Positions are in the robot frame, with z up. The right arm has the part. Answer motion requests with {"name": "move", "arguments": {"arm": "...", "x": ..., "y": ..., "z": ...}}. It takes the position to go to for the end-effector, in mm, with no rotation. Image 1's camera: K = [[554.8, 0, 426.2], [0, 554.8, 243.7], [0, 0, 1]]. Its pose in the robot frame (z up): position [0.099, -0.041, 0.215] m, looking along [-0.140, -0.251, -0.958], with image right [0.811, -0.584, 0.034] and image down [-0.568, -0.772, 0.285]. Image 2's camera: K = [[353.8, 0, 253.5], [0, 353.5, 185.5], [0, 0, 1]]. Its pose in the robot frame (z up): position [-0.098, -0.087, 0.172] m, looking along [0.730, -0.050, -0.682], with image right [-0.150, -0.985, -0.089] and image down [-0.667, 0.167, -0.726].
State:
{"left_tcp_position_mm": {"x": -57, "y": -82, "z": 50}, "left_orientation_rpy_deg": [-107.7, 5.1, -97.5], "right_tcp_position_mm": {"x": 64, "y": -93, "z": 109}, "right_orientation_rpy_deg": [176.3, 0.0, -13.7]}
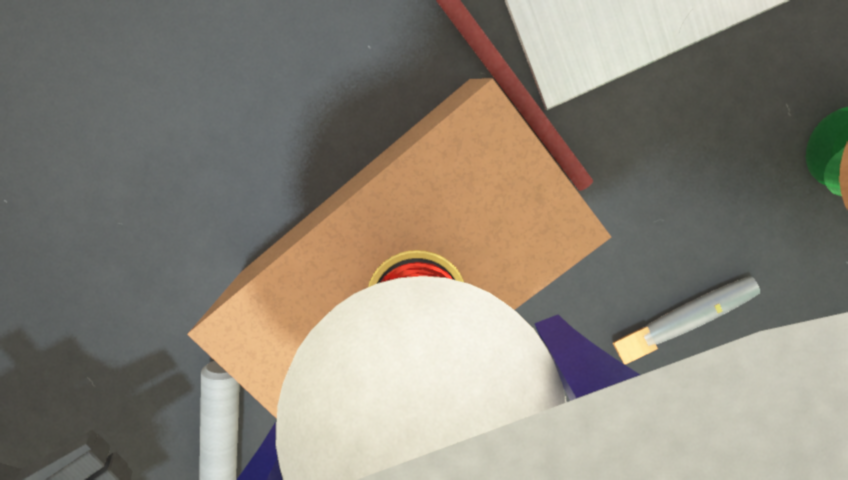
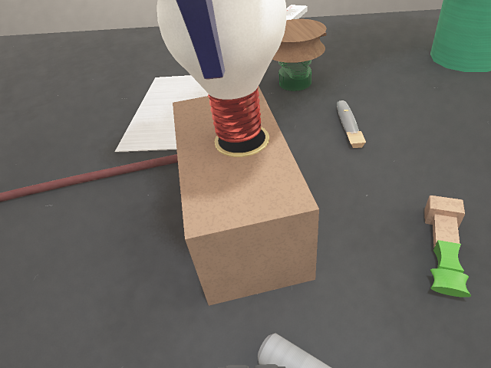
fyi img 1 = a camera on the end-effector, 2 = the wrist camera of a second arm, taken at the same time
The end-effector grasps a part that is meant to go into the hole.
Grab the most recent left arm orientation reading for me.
[-107.7, 5.1, -97.5]

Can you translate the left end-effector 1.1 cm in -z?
{"name": "move", "arguments": {"arm": "left", "x": -57, "y": -82, "z": 39}}

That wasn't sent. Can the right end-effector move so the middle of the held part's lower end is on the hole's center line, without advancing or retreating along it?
{"name": "move", "arguments": {"arm": "right", "x": 63, "y": -94, "z": 109}}
